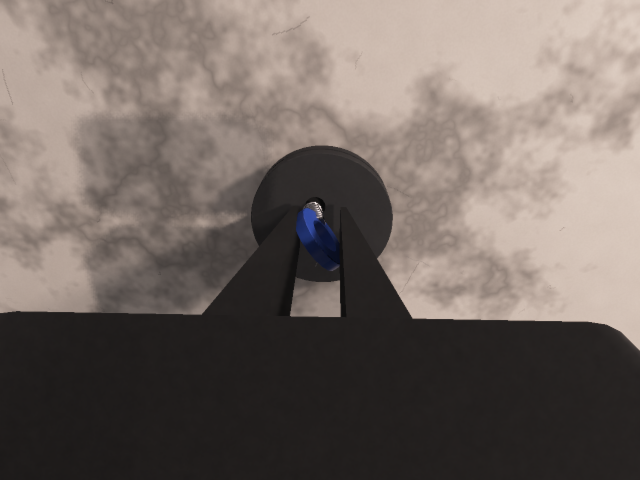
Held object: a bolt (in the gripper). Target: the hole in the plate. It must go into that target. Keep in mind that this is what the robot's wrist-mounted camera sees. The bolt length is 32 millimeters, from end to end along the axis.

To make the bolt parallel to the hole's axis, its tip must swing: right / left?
right
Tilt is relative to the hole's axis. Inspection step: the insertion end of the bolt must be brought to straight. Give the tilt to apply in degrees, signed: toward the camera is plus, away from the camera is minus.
-14°
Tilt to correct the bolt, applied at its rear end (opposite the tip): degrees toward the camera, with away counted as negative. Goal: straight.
14°
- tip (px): (311, 209)
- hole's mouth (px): (315, 206)
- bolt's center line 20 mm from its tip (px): (320, 240)
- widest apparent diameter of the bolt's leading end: 18 px
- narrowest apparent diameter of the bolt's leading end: 14 px
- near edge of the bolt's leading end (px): (313, 201)
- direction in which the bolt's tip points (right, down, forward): [-0.20, -0.66, 0.73]
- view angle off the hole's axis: 22 degrees
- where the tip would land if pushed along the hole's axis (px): (312, 206)
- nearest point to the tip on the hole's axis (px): (314, 209)
